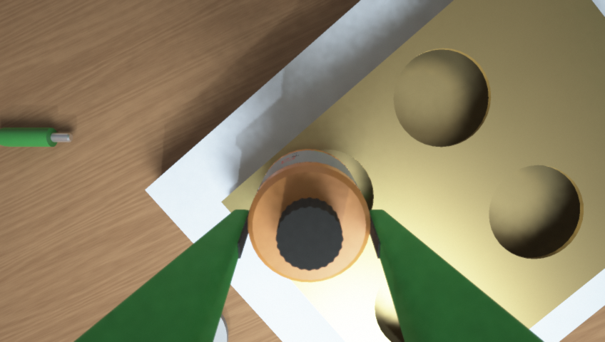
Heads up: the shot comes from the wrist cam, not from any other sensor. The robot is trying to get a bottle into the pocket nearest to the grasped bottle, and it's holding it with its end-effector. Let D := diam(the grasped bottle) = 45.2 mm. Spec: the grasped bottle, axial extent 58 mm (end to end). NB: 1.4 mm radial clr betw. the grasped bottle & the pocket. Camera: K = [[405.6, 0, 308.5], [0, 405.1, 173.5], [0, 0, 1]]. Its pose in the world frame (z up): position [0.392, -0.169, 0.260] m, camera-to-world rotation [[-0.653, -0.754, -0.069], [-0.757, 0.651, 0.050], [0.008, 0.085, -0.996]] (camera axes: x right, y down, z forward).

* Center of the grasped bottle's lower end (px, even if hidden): (308, 195)
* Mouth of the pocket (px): (325, 197)
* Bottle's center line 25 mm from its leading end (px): (308, 210)
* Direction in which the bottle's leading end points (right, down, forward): [-0.01, -0.20, 0.98]

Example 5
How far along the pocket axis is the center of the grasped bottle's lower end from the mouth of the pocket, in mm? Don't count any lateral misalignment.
Hard to tell when looking along the axis: roughly 4 to 25 mm. A look from the side would help.
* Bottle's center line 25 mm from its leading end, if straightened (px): (308, 203)
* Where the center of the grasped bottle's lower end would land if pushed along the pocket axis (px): (308, 192)

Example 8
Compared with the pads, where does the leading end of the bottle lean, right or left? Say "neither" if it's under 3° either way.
neither

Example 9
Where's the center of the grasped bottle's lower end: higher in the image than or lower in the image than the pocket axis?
Higher

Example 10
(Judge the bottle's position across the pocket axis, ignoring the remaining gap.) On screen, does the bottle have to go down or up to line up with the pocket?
Down

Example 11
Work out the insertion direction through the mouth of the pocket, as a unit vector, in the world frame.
[0.00, 0.00, -1.00]

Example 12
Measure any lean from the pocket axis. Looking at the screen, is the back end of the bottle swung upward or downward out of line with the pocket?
downward

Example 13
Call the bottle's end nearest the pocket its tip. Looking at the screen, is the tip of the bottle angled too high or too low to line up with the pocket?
Too high

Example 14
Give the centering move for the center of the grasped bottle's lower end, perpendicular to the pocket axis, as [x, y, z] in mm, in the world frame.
[-7.6, -5.1, 0.0]

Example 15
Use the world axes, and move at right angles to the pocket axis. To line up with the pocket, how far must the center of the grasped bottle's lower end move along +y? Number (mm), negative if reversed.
-5.1

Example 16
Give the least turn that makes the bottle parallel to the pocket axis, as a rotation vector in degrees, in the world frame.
[4, 5, 0]
